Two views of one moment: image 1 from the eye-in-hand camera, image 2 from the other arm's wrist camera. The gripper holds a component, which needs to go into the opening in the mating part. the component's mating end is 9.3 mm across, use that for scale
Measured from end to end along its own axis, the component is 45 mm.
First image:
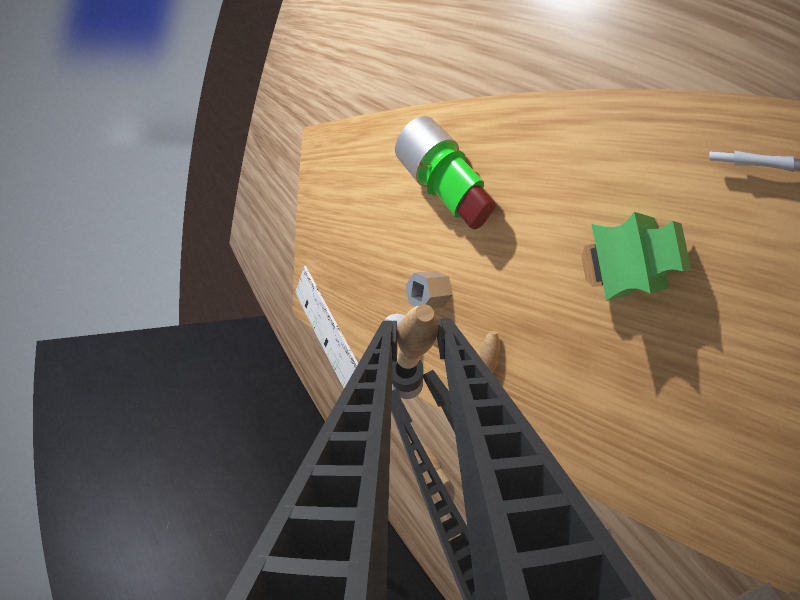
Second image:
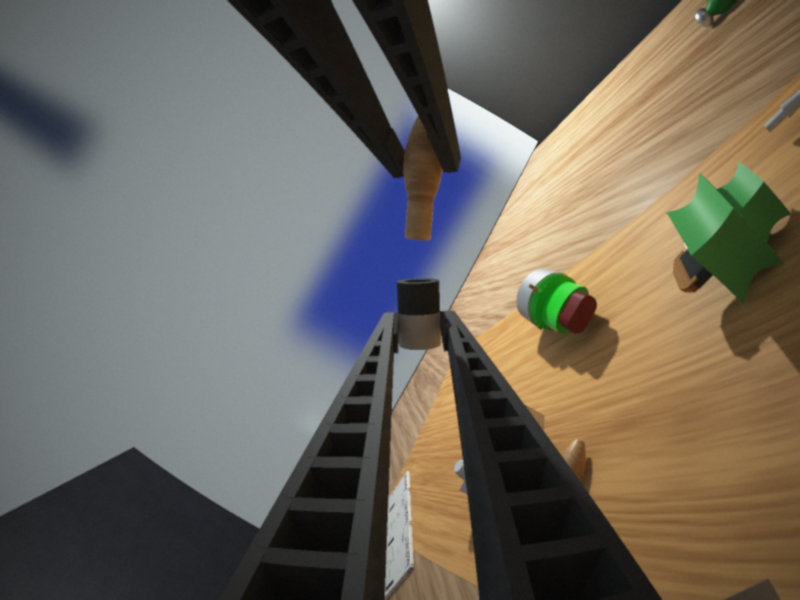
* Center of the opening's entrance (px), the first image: (406, 368)
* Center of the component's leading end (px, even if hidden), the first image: (407, 358)
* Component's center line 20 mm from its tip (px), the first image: (414, 341)
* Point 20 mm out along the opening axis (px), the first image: (404, 351)
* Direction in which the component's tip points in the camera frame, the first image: [-0.11, 0.45, 0.89]
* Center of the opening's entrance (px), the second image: (417, 280)
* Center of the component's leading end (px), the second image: (417, 238)
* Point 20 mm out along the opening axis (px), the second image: (415, 225)
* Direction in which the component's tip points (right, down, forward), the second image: [-0.07, 0.96, 0.26]
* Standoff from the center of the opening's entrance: 1.5 cm
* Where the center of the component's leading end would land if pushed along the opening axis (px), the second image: (419, 281)
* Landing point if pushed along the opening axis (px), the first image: (408, 370)

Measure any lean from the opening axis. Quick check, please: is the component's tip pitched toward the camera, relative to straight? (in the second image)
No
